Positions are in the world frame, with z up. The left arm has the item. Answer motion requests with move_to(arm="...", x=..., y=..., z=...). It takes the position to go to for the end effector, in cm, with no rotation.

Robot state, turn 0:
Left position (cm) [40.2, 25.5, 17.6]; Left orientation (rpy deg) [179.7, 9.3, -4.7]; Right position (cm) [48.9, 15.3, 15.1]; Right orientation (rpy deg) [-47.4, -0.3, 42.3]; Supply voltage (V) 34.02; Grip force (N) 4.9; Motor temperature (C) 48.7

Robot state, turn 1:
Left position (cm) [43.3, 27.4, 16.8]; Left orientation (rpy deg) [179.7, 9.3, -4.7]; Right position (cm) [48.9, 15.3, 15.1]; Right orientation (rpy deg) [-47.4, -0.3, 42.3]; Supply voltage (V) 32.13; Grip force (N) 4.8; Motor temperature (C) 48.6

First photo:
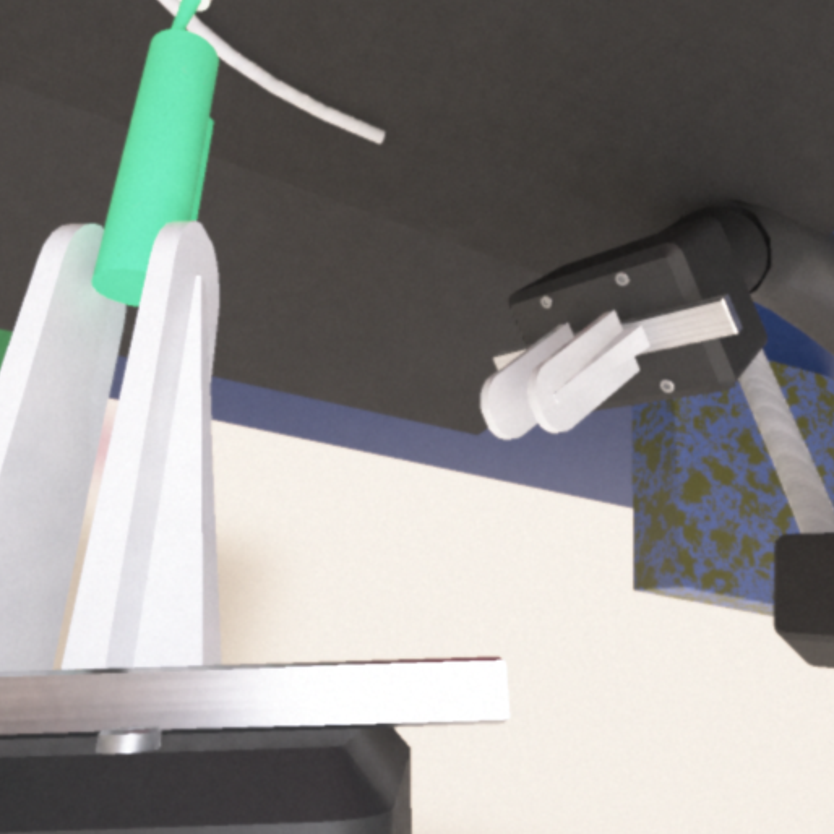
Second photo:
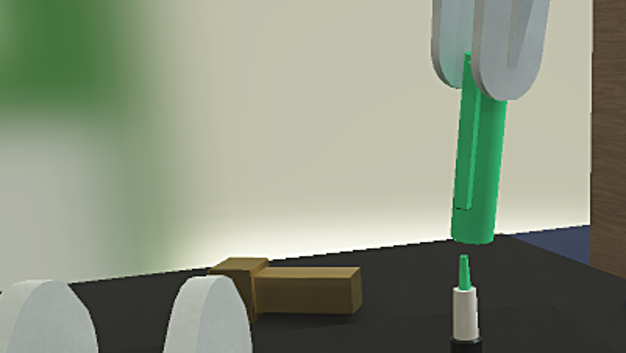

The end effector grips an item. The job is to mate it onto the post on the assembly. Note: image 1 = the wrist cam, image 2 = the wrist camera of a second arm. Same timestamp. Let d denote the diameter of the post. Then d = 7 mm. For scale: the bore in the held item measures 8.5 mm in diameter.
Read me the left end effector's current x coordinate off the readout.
43.3
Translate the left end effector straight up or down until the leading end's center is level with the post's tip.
move_to(arm="left", x=43.3, y=27.4, z=16.2)
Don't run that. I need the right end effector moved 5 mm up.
move_to(arm="right", x=48.9, y=15.3, z=15.6)
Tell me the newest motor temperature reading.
48.6 C
